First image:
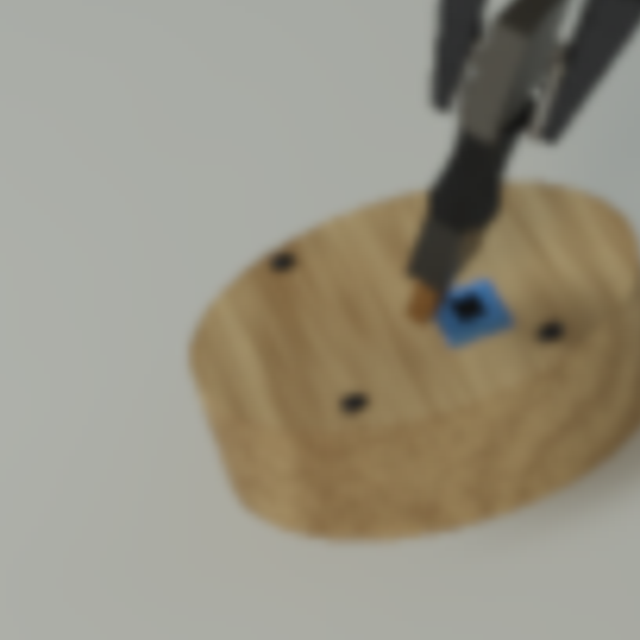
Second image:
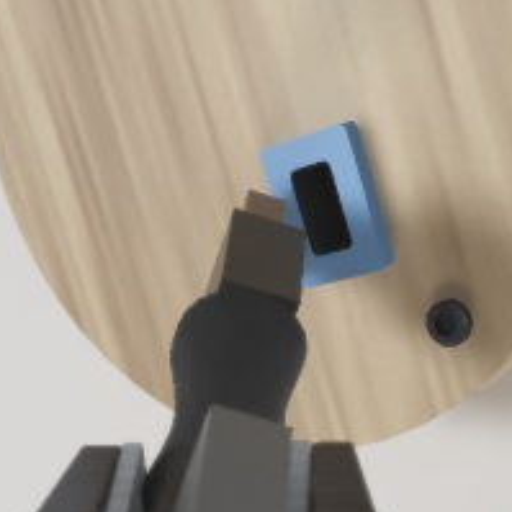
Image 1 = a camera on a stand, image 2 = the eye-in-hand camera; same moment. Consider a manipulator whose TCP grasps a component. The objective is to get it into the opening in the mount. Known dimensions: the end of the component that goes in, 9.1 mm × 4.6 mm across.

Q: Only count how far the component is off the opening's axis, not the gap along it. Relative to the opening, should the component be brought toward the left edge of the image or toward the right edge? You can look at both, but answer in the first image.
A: It should be brought toward the right edge.
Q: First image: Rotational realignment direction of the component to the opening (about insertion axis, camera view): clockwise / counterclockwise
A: counterclockwise
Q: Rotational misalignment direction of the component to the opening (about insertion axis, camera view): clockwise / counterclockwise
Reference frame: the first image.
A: clockwise
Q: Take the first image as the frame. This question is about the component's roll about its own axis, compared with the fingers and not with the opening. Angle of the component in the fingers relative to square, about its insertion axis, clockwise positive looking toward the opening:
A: +21°
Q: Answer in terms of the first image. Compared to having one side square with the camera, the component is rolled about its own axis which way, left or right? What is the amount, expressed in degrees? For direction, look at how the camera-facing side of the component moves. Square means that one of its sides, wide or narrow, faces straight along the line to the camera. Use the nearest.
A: Unclear from this view: somewhere between 60° left and 0°. I'd look again from closer, or from another side.
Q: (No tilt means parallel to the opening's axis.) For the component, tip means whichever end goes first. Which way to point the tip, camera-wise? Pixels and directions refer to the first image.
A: Toward the camera.
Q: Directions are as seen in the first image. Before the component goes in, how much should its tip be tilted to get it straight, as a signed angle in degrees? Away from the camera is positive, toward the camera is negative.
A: -23°
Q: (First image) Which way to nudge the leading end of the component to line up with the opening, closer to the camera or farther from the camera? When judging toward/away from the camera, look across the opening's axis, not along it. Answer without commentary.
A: farther
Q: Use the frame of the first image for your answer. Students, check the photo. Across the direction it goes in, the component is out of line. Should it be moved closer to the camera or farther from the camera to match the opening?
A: Farther
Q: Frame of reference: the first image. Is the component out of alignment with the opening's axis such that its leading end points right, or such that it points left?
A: left
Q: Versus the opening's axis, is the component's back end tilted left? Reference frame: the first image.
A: no
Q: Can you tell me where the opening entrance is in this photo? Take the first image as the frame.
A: [468, 307]
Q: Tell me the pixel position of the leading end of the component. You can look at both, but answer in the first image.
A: [425, 309]
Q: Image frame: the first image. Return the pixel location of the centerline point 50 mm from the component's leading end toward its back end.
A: [495, 113]
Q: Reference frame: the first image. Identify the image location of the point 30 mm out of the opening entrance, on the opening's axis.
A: [425, 164]
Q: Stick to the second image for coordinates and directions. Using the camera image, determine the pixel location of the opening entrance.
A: [320, 209]
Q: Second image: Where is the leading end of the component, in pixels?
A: [256, 226]
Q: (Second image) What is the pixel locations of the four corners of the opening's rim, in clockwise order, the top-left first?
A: [287, 171], [328, 158], [354, 247], [313, 258]
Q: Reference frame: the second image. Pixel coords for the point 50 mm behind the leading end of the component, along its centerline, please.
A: [219, 490]
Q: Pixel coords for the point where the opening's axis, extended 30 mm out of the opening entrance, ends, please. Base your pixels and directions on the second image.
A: [154, 265]
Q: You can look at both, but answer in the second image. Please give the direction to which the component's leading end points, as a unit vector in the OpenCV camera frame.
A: [0.03, -0.57, 0.82]
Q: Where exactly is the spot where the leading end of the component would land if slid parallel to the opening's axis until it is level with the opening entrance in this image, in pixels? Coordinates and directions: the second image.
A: [268, 222]
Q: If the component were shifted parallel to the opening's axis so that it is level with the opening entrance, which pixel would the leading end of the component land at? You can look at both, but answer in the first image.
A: [428, 321]
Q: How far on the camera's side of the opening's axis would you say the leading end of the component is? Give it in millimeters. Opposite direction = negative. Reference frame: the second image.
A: -7.7
